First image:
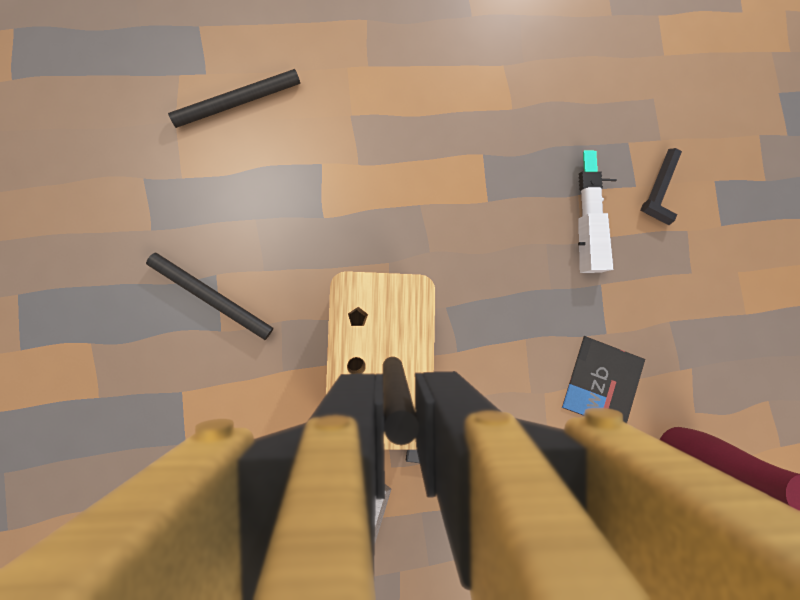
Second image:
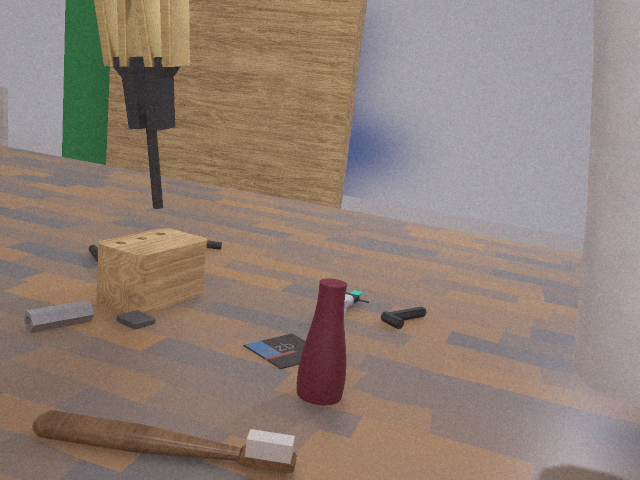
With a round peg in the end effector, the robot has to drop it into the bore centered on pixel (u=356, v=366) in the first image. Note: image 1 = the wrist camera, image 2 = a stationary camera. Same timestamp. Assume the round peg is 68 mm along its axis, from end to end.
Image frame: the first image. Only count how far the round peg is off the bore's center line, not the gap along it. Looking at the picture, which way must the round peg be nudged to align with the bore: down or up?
Down
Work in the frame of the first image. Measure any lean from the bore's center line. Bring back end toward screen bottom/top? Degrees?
Toward screen top, 7°
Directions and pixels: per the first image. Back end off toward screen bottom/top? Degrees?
Toward screen bottom, 7°
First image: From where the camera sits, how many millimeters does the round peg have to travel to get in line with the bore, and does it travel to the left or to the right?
12.7 mm, to the left
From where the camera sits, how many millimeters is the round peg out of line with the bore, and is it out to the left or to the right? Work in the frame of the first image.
12.7 mm, to the right
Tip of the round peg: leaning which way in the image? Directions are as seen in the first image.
Right
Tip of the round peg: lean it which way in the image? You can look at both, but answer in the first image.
Left
